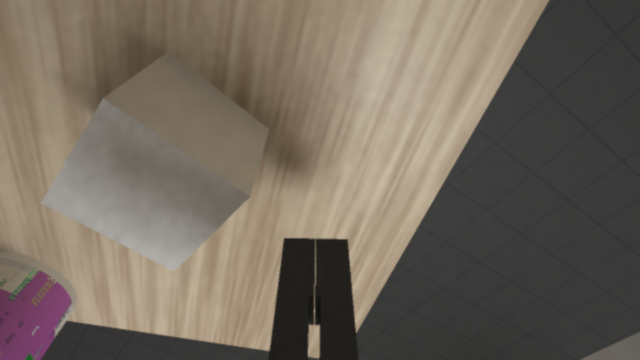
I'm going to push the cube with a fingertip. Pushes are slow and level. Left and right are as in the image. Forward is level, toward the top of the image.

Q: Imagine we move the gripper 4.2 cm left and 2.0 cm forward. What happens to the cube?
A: It slides along with almost no turn.

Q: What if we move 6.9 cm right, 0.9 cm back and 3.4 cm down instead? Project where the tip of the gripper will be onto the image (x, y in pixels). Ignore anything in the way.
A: (460, 214)
